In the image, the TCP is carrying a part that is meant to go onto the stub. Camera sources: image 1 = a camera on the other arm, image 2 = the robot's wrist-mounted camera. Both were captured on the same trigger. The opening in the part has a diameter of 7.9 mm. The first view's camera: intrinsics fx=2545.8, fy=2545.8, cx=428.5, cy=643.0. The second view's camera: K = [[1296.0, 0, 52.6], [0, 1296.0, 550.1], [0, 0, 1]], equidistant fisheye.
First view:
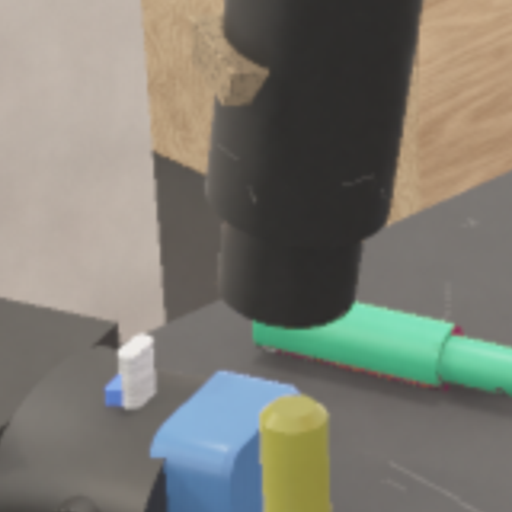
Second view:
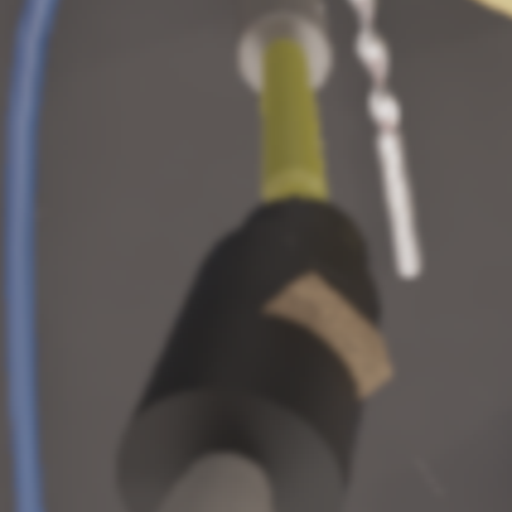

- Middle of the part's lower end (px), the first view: (285, 292)
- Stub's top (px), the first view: (292, 405)
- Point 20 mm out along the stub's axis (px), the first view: (285, 237)
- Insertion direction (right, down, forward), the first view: [0.01, 0.81, 0.58]
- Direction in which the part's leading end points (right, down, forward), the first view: [-0.15, 0.76, 0.63]
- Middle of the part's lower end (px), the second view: (301, 254)
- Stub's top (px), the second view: (296, 202)
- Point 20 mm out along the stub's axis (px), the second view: (301, 284)
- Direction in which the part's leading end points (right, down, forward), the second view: [0.29, -0.63, 0.72]
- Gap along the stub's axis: 13.7 mm
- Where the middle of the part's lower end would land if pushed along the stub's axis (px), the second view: (297, 200)
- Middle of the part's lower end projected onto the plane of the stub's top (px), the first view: (290, 406)
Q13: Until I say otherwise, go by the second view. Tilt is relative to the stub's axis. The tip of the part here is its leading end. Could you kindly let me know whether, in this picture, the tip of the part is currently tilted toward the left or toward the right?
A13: The tip is tilted toward the right.
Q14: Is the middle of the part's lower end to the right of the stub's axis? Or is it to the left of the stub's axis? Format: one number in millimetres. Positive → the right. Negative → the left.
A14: 0.2
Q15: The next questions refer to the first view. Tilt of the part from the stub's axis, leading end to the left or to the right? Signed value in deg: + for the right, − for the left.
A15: -8.4
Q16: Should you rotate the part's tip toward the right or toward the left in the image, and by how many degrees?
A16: Toward the right, 8.4°
